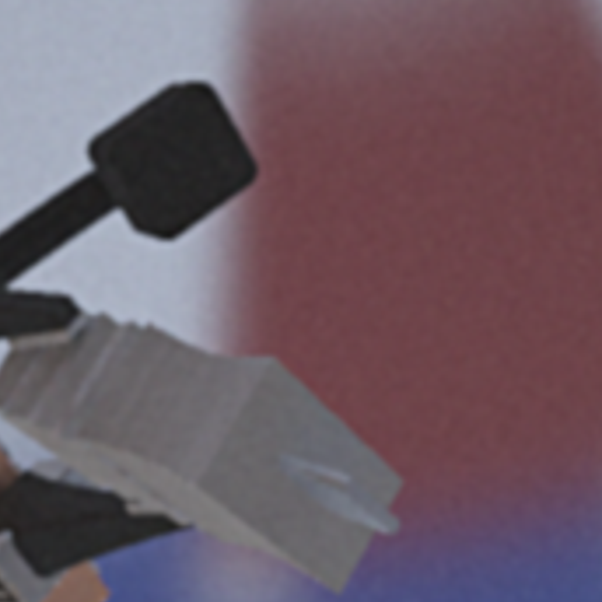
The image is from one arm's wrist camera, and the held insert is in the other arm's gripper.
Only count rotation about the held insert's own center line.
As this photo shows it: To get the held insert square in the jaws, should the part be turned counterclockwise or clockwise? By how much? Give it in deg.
19° clockwise

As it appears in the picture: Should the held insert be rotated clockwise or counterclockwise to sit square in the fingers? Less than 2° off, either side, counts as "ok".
clockwise

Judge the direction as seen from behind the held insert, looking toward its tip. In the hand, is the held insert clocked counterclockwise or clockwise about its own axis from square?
clockwise

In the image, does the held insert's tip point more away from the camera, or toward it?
toward
